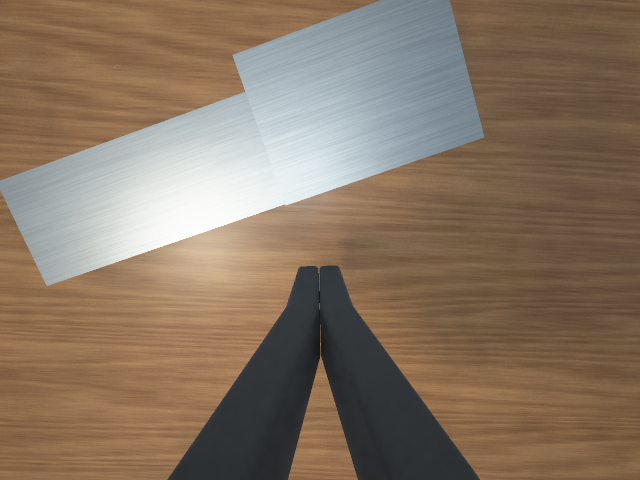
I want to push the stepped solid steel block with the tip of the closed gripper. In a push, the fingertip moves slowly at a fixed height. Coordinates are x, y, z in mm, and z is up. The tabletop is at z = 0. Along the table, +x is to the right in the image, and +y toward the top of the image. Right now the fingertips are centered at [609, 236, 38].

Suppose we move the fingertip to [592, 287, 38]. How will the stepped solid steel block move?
It slides along with almost no turn.

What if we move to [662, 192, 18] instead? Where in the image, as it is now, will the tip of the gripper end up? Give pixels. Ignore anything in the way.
[449, 377]
